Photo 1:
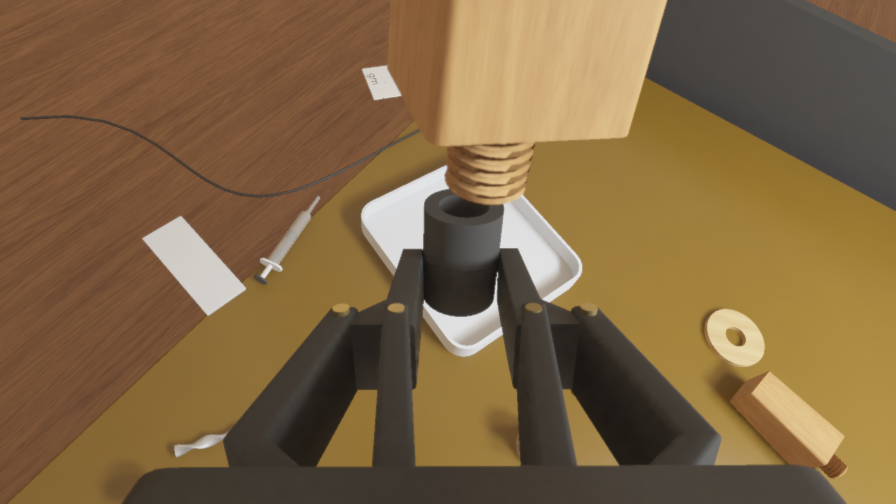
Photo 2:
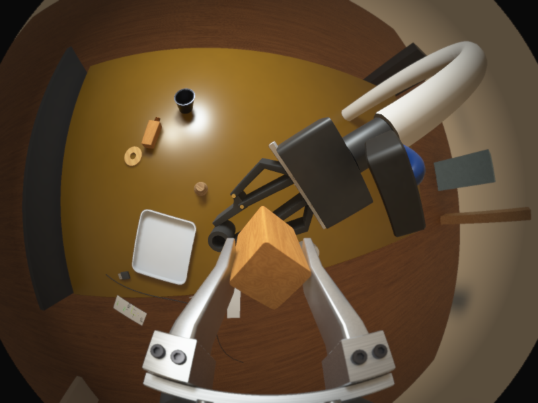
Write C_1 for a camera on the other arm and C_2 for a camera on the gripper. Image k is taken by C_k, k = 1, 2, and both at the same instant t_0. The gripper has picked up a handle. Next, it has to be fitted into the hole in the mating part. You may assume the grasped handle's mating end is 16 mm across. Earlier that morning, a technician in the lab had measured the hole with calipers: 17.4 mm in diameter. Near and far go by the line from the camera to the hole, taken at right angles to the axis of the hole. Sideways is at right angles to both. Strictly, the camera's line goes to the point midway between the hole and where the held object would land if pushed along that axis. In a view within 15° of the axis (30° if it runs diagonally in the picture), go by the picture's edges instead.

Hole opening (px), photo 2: (218, 242)
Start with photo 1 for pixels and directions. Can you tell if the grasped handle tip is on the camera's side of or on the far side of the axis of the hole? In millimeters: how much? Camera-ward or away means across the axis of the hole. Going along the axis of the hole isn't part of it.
66.4 mm to the camera's side
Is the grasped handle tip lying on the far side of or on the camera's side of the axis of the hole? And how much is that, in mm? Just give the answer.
66.4 mm to the camera's side
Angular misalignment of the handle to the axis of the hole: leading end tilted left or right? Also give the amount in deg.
3° left
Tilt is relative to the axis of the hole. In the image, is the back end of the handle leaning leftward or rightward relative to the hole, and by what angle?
Rightward, 3°
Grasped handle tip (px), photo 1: (484, 183)
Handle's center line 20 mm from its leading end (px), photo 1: (501, 79)
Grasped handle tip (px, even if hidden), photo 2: (265, 226)
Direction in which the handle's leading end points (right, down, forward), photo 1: [-0.09, 0.79, 0.61]
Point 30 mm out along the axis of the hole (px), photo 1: (469, 120)
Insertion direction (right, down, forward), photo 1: [-0.04, 0.85, 0.53]
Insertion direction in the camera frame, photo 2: [0.00, -0.27, 0.96]
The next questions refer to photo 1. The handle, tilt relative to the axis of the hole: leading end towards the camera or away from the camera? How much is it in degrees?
5° away
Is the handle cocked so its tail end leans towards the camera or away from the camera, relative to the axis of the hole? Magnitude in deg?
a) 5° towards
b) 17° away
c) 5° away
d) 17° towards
a
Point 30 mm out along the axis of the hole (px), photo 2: (212, 255)
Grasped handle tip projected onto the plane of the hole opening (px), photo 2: (265, 212)
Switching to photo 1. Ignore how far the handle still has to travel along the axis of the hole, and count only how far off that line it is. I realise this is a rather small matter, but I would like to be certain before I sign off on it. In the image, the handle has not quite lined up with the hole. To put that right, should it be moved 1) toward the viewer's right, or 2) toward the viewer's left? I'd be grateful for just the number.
2
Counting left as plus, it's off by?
-4.6 mm
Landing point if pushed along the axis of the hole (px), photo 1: (470, 338)
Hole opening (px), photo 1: (464, 205)
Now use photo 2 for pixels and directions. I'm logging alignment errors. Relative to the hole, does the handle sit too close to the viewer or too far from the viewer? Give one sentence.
It sits too close to the viewer.
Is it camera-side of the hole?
Yes.
